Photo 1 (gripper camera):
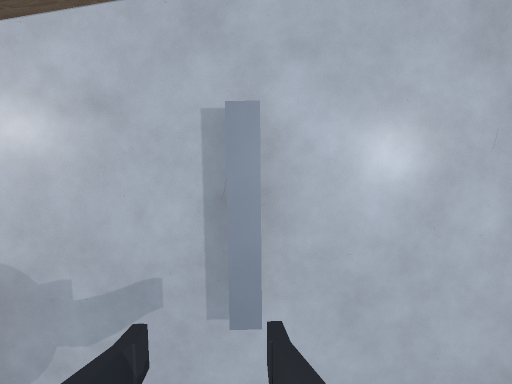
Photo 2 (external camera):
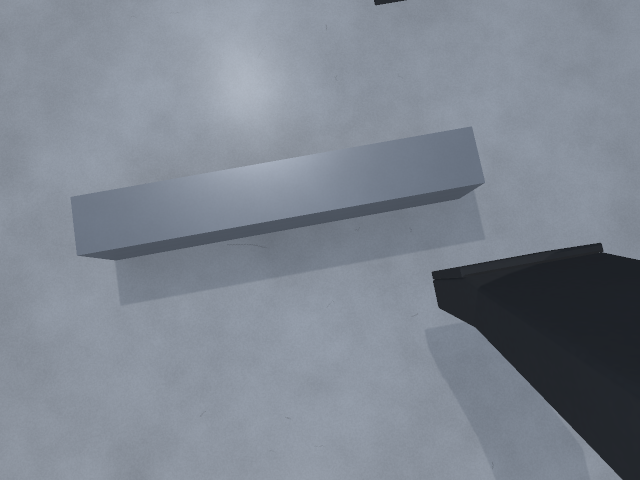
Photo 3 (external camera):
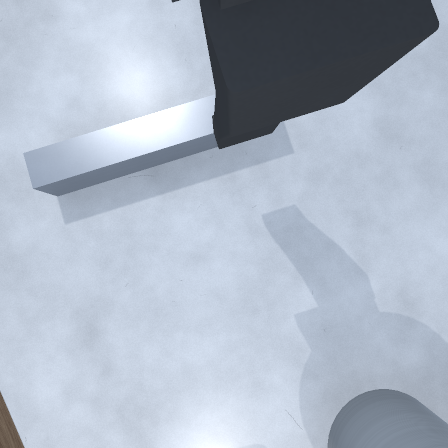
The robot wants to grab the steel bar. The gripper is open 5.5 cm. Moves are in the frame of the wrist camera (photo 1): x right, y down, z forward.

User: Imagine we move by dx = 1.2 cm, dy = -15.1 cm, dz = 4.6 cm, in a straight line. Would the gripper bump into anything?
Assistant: No
